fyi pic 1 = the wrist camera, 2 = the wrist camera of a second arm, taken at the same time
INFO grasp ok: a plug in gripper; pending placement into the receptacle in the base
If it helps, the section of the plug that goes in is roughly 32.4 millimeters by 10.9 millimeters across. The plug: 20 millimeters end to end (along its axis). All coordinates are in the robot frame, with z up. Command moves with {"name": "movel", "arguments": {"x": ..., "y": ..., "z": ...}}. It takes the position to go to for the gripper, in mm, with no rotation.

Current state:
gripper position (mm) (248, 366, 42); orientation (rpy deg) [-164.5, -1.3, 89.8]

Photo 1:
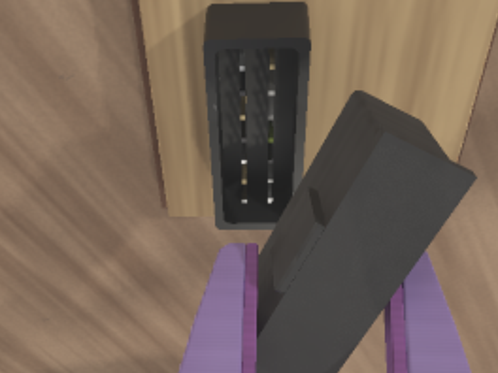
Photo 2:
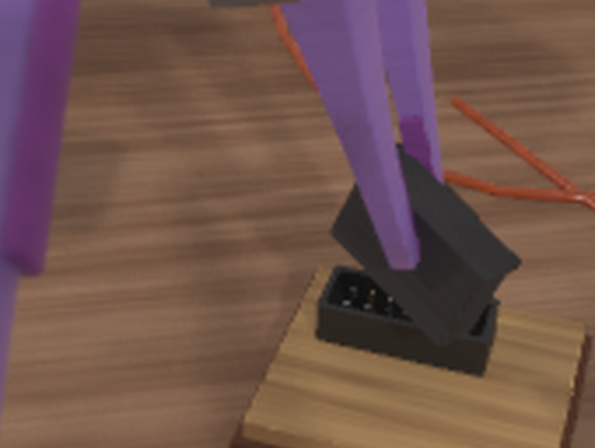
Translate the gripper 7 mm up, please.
{"name": "movel", "arguments": {"x": 248, "y": 366, "z": 49}}

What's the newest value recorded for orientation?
[-164.5, -1.3, 89.8]
